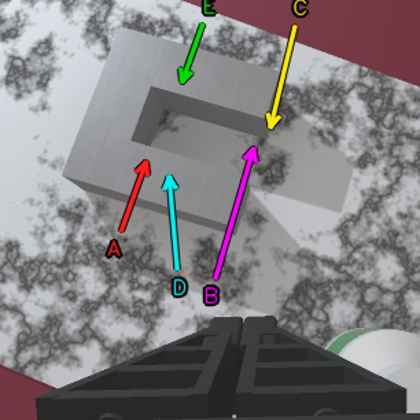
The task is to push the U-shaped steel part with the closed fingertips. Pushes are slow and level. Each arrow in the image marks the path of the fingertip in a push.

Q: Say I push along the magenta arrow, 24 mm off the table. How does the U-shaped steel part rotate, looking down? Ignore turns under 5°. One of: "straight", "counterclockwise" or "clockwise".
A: counterclockwise
